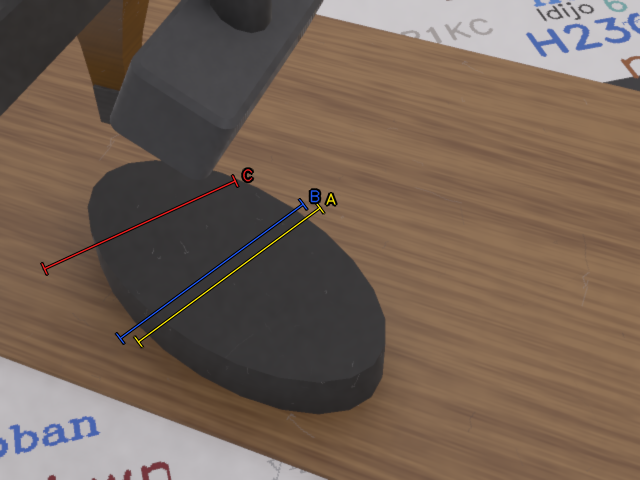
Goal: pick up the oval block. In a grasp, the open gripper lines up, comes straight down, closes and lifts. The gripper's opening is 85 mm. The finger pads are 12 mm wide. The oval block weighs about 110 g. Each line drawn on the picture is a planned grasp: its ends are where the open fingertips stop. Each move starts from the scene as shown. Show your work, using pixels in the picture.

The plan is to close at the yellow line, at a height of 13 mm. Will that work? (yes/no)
Open fingertips: (138, 341) and (320, 208)
Way in: clear.
The fingers overlap it by 6 mm from their tips.
Width at the pads: 65 mm
Once gripped, the pads press on it head-on.
Weight: about 110 g
Center of mass: (230, 277), 1 mm horizontally from the middle of where it's gripped
The pads can hold that.
Answer: yes

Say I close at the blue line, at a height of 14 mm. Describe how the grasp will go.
Open fingertips: (120, 338) and (303, 204)
Way in: clear.
The fingers overlap it by 5 mm from their tips.
Width at the pads: 65 mm
Once gripped, the pads press on it head-on.
Weight: about 110 g
Center of mass: (230, 277), 4 mm horizontally from the middle of where it's gripped
The pads can hold that.
Answer: It's held firmly, and lifts cleanly.
